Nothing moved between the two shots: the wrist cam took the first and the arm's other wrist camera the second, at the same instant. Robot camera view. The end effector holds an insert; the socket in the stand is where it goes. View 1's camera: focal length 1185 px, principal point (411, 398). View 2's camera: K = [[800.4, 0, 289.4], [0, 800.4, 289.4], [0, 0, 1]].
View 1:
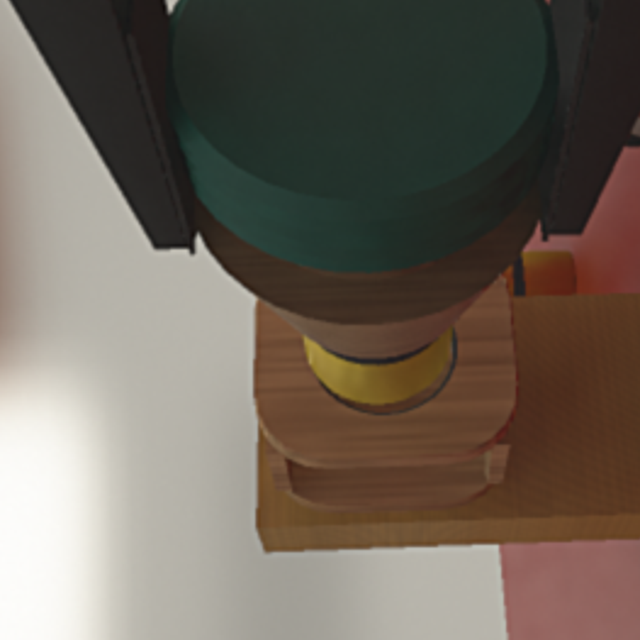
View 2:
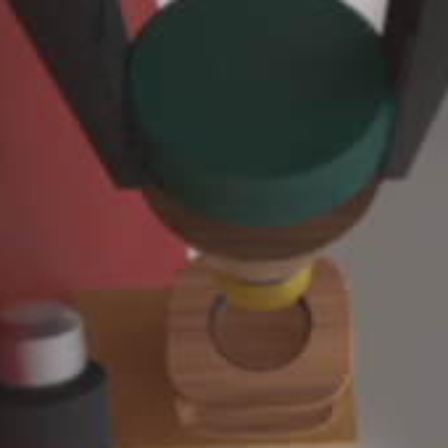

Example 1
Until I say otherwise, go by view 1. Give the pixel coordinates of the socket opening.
(383, 347)
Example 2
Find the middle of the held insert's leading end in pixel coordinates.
(378, 340)
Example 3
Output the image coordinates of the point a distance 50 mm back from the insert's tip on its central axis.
(366, 152)
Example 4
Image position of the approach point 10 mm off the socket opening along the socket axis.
(382, 320)
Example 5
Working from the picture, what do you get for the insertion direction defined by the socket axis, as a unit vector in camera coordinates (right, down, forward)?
[0.00, 0.43, 0.90]
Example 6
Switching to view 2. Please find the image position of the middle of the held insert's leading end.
(261, 267)
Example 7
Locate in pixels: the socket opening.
(259, 322)
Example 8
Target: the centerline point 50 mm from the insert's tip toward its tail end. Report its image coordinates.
(259, 143)
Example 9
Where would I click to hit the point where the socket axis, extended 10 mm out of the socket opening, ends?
(259, 305)
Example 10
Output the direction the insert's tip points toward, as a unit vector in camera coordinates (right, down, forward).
[-0.02, 0.43, 0.90]
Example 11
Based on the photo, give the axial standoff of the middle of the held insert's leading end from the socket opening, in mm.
16 mm
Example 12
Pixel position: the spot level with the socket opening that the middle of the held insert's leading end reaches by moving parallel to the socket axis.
(262, 296)
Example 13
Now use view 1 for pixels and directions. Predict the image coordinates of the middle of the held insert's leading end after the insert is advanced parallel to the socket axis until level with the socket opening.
(380, 384)
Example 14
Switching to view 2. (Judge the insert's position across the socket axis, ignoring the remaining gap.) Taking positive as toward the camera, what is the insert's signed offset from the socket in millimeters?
-7 mm
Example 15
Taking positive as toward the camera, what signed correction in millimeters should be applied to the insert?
+7 mm
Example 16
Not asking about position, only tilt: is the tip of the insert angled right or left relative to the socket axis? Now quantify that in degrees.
0°
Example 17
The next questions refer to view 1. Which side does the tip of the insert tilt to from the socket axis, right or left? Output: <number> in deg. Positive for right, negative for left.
0
